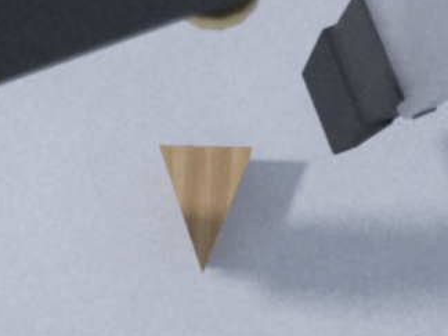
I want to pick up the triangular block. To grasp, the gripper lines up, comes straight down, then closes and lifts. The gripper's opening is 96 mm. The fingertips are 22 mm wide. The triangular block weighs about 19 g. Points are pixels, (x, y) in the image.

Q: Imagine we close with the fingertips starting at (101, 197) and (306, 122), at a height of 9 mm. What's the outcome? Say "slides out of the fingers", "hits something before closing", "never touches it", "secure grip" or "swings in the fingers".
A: secure grip
